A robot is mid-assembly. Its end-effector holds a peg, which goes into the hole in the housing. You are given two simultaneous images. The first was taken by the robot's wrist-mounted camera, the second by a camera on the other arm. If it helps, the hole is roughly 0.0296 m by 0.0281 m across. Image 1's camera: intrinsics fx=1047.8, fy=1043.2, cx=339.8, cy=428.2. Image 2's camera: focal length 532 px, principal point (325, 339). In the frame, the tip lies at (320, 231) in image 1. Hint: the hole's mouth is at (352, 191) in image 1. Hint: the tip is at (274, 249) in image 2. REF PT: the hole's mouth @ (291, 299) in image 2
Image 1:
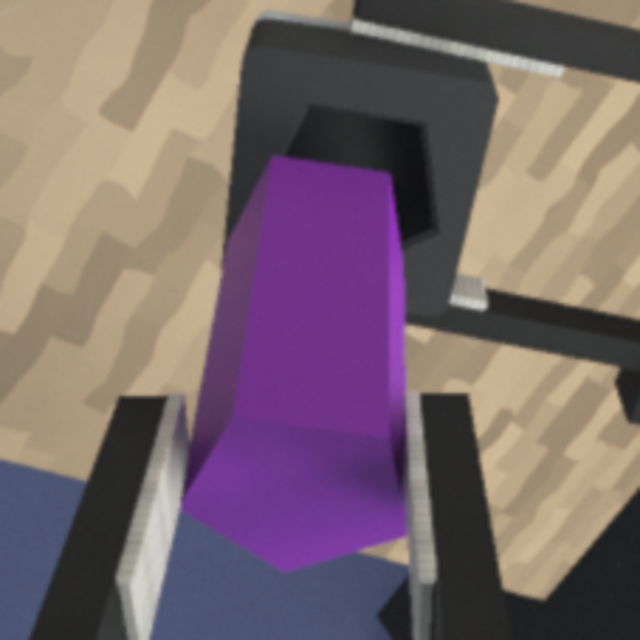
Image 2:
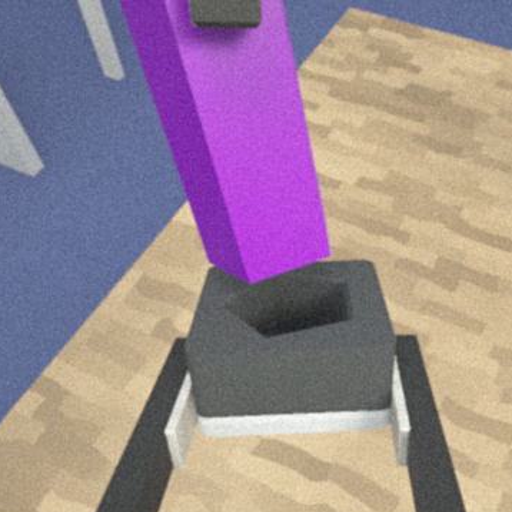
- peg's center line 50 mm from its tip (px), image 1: (301, 457)
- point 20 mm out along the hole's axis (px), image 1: (351, 243)
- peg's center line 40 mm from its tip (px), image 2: (223, 53)
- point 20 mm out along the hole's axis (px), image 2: (286, 215)
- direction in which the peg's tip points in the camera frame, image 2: [0.18, 0.81, 0.55]
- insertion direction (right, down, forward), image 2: [0.02, 0.84, 0.54]
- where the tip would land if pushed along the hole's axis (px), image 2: (277, 290)
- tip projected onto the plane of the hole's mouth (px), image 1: (321, 205)

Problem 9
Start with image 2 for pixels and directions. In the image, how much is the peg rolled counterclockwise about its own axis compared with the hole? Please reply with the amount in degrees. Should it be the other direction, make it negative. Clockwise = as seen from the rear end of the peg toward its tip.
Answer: 0

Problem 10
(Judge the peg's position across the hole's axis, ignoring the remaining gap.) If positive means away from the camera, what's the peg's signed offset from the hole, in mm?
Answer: +4.8 mm

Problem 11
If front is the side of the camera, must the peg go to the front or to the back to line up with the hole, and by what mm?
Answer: To the front, 4.8 mm.

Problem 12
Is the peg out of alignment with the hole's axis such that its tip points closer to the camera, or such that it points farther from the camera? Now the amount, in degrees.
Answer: 0 degrees

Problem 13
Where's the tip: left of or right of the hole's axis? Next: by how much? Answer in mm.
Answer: left, 3.0 mm

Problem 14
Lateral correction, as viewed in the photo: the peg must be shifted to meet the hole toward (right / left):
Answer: Right

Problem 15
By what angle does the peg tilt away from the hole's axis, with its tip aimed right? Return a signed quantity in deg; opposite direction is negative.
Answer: +10

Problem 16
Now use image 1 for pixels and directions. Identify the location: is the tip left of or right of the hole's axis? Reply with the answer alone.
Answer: left
